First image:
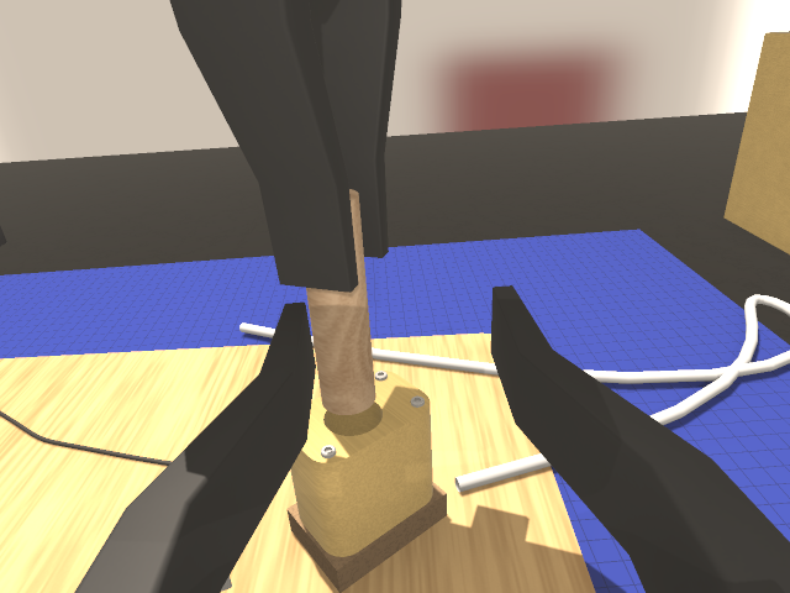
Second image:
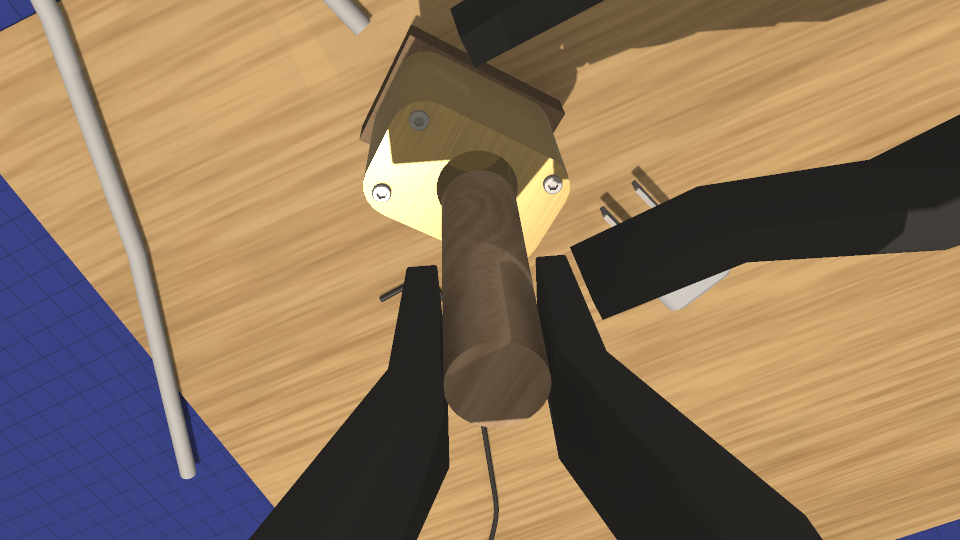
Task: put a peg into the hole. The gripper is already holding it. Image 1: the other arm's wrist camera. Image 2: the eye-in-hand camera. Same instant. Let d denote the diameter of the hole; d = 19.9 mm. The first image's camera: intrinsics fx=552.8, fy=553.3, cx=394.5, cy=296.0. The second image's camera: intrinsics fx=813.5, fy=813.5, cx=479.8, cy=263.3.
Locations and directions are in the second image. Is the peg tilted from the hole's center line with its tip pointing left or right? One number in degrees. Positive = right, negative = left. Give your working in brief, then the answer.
Tip at (479, 204)
50 mm back along its center line: (491, 323)
If it were straight, that would be at (492, 323)
The difference has a component of 1.2 px left
At about 5.44 px/mm, that's 1.2 / 5.44 = 0.2 mm
Its back end leans asin(0.2 / 50) = 0° that way
So: 0
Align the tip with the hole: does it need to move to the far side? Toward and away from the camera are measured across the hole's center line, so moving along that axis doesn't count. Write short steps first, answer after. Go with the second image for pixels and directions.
The second image: tip at (479, 204), hole at (477, 188)
The first image: tip at (348, 397), hole at (353, 415)
Let g be the gap along the axis, d the offset away from the second image's camera, and s the offset to the right in the second image
s ≈ 0.0 mm
In the second image it looks 3.8 mm out along the axis: 0.42 g + 0.91 d = 3.8
In the first image it looks 5.9 mm out along the axis: 0.78 g + 0.27 d - 0.56 s = 5.9
Solving: g = 7.3 mm, d = 0.8 mm
So: no
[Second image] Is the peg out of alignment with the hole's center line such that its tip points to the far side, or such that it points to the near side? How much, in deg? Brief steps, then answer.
Tip at (479, 204)
50 mm back along its center line: (491, 323)
If it were straight, that would be at (492, 323)
The difference has a component of 0.6 px to the near side
At about 4.5 px/mm, that's 0.6 / 4.5 = 0.1 mm
Its back end leans asin(0.1 / 50) = 0° that way
So: 0°
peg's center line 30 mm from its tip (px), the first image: (340, 318)
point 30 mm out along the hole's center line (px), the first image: (344, 339)
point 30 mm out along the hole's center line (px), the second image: (483, 247)
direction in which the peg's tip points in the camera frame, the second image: [-0.05, -0.50, 0.87]
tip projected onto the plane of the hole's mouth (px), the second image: (477, 191)
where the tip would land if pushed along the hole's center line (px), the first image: (350, 415)
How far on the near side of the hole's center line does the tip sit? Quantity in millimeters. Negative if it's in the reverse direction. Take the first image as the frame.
-0.4
